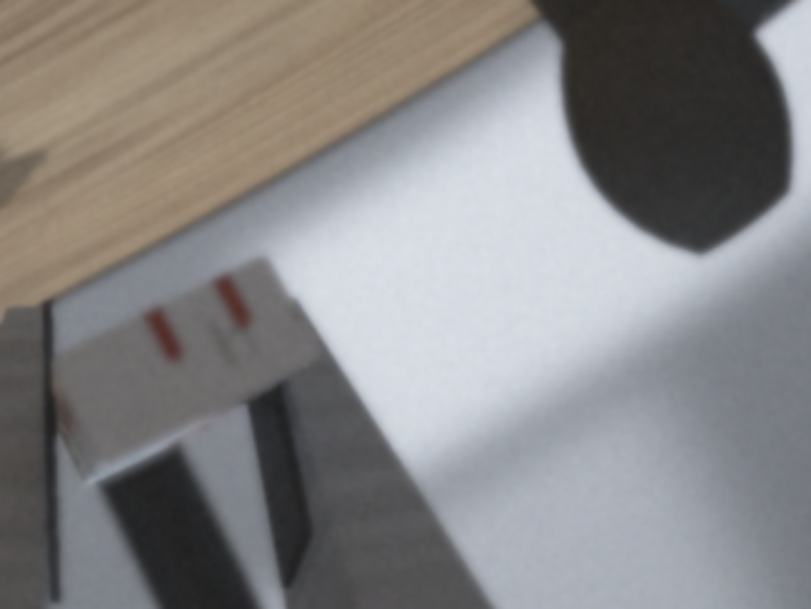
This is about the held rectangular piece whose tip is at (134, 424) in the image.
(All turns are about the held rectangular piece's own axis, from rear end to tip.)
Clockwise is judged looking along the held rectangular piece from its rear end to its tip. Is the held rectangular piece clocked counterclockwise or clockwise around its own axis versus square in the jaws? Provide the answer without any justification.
counterclockwise
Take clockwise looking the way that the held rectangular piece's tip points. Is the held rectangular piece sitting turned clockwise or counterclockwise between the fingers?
counterclockwise
